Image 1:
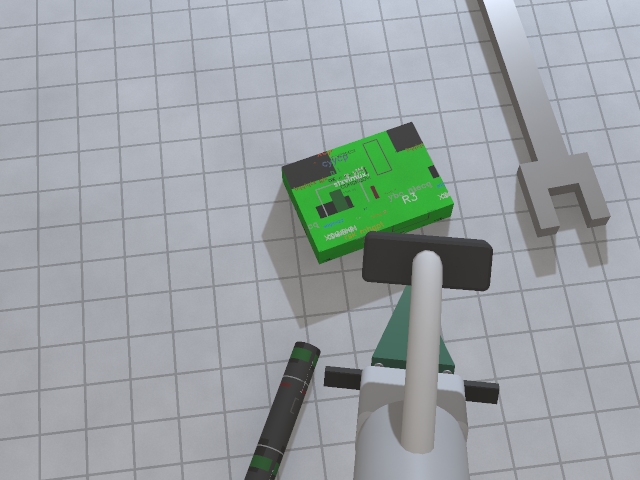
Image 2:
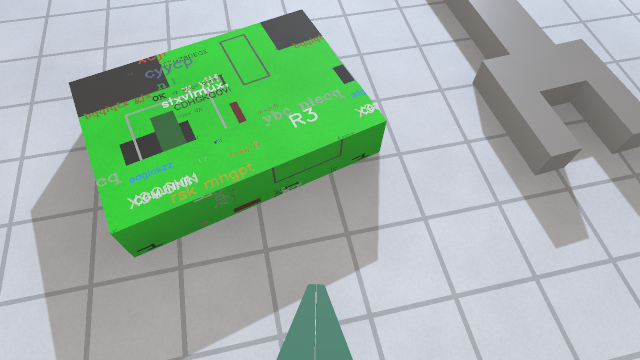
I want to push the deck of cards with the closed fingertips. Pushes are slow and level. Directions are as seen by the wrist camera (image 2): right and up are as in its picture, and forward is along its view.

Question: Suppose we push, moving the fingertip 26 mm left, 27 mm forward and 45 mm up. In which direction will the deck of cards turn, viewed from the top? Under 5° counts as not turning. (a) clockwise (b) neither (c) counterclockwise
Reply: b

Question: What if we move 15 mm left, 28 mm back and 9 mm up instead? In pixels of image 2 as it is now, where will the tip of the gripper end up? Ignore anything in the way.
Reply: [248, 286]

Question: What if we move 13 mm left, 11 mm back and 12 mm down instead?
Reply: [265, 349]
